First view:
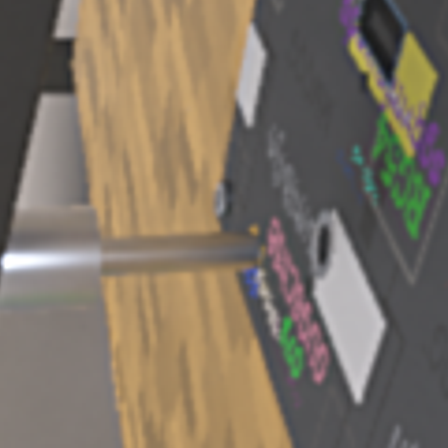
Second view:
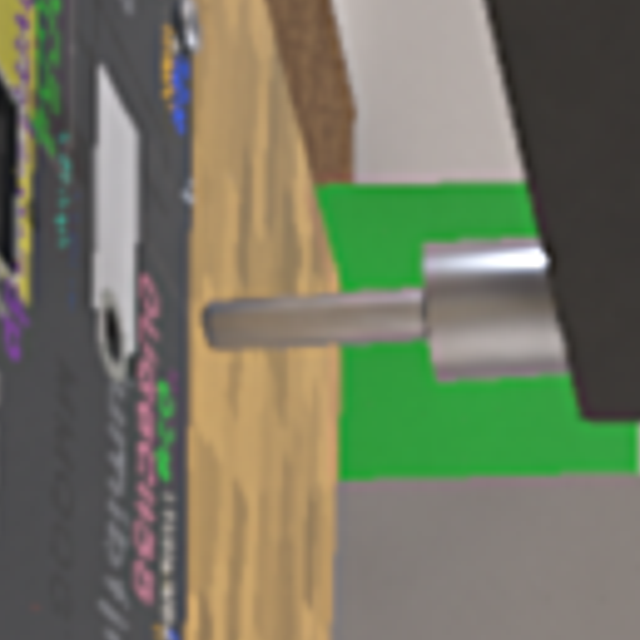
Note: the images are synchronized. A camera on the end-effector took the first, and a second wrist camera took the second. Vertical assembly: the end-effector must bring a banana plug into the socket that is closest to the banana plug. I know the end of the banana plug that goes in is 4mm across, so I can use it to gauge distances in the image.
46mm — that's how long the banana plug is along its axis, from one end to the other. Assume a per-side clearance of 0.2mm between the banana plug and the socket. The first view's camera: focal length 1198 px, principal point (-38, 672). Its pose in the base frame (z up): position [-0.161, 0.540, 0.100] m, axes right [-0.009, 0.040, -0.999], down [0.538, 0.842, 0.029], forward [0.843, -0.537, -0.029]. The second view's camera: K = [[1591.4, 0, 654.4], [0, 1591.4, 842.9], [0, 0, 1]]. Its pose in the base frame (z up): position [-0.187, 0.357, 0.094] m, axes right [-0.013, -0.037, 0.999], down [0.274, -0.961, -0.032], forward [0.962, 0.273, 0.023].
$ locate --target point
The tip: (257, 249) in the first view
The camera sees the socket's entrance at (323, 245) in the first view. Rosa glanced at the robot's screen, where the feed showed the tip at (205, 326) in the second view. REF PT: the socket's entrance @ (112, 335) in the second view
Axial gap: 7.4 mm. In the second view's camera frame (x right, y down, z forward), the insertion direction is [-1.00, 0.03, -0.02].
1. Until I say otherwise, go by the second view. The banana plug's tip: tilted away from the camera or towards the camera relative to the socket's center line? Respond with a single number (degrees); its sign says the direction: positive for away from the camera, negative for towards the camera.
-1
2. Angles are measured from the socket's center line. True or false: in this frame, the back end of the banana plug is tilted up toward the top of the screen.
True
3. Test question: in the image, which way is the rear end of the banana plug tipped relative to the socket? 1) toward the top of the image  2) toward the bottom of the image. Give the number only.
1
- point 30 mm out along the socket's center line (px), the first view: (48, 250)
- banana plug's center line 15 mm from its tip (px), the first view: (120, 256)
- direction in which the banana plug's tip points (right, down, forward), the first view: [1.00, -0.06, 0.05]
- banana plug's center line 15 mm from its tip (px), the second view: (394, 315)
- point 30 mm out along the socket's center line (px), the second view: (489, 326)
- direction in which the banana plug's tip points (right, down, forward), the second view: [-1.00, 0.07, -0.04]
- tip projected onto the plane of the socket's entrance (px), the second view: (112, 329)
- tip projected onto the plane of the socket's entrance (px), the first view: (324, 248)
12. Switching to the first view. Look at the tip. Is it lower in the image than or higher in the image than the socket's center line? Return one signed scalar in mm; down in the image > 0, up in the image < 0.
+0.4
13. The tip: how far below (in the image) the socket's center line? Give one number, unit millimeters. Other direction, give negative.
+0.4
